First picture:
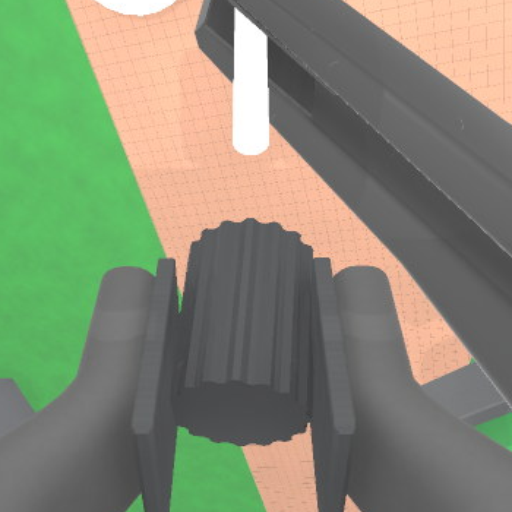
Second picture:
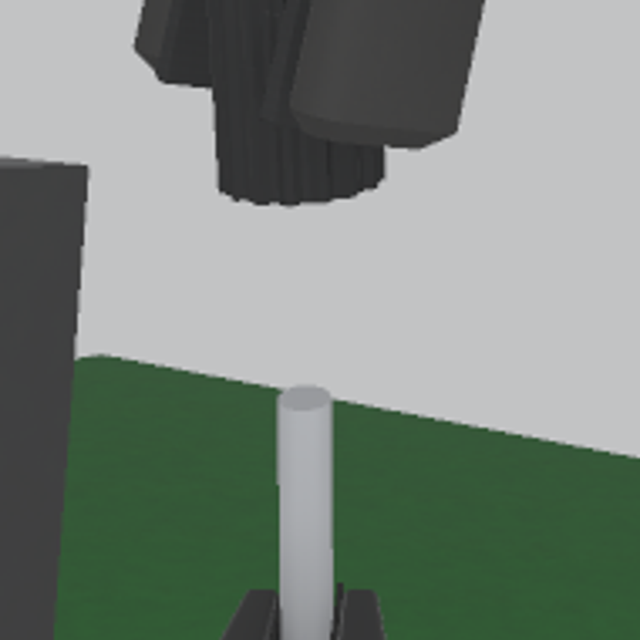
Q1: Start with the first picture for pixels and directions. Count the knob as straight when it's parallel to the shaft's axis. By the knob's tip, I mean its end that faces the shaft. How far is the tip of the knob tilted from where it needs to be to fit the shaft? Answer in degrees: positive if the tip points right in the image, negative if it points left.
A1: +4°
